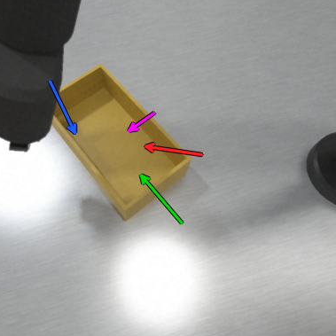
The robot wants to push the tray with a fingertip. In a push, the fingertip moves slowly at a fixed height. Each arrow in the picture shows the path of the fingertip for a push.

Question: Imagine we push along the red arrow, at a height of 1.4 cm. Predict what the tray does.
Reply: It slides, and turns clockwise by about 15° (seen from above).
